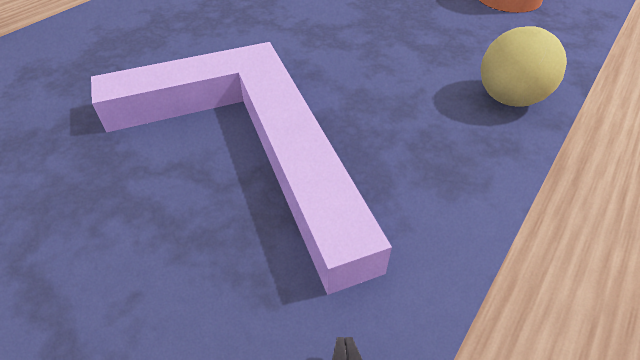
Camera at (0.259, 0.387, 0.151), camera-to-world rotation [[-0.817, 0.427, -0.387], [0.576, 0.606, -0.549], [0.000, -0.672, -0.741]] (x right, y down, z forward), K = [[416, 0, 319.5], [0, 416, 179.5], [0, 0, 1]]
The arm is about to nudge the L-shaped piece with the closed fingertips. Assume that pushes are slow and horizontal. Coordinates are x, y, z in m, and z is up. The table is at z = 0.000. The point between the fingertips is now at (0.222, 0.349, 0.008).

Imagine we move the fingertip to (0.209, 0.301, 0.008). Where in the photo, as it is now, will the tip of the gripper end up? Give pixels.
(298, 234)

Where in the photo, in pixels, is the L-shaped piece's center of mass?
(248, 122)

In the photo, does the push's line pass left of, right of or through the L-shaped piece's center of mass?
Through it

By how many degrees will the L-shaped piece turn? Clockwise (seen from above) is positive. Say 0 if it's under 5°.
0
